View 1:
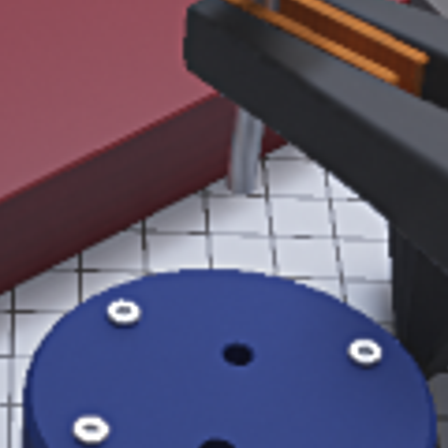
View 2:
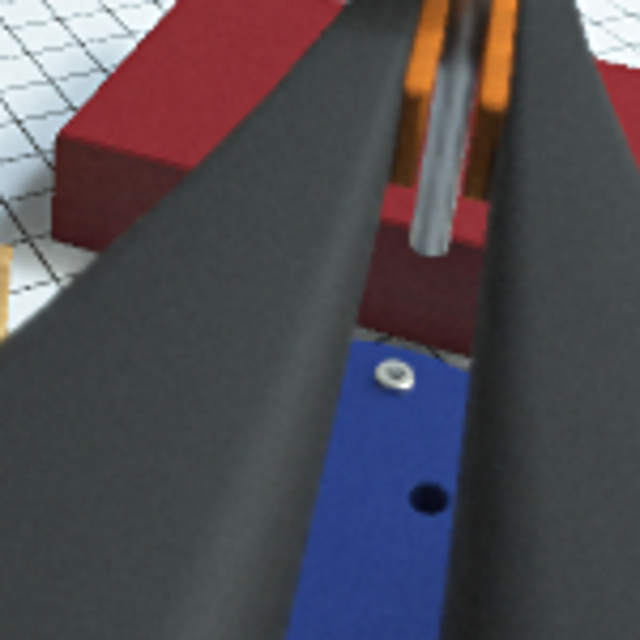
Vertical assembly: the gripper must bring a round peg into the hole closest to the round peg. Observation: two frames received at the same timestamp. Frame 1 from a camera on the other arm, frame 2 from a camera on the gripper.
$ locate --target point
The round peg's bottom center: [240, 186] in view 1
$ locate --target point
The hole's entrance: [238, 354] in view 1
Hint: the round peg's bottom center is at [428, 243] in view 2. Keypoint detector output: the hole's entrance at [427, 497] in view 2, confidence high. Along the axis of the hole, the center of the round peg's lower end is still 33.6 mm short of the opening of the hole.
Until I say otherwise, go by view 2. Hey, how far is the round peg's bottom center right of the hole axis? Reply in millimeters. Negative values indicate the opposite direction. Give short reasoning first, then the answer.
Bottom at [428, 243], hole at [427, 497]
Gap along the axis ≈ 33.6 mm
Pushed straight in, it lands at [387, 487]
Its miss has a component of 41.5 px left
Scale that way ≈ 8.99 px/mm
Offset = 41.5 / 8.99 = 4.6 mm
So: -4.6
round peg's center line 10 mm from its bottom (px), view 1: [248, 127]
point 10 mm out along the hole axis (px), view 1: [244, 302]
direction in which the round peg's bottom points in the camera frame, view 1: [-0.06, 0.76, 0.65]
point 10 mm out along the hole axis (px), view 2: [440, 428]
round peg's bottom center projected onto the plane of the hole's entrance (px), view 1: [217, 368]
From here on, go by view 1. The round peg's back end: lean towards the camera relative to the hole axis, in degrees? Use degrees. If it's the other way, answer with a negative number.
0
